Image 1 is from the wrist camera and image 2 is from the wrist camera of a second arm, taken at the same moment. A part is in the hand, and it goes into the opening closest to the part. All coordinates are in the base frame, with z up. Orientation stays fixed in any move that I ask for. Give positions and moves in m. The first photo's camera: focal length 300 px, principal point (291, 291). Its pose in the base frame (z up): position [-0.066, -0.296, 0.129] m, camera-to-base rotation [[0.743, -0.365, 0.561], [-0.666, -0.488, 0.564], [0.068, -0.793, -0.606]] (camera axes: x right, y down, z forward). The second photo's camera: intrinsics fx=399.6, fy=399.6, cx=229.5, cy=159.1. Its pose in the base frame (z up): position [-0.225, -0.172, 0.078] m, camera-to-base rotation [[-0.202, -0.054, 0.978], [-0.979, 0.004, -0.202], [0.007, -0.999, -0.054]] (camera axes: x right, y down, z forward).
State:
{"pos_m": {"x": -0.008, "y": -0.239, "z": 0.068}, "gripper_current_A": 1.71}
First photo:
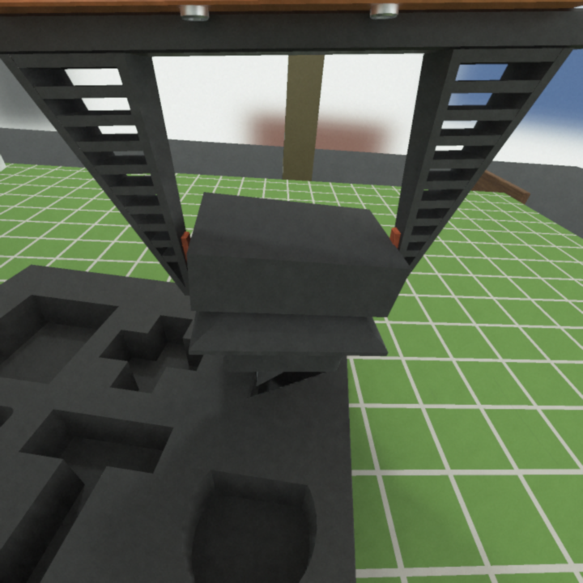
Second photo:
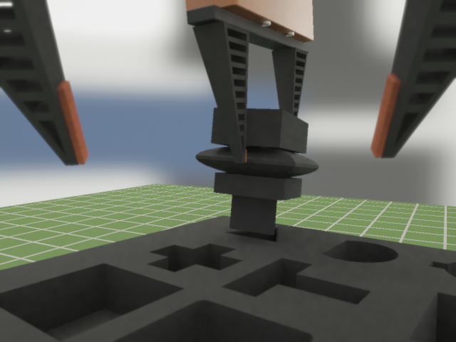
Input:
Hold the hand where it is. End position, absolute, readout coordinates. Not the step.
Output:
{"x": -0.008, "y": -0.239, "z": 0.068}
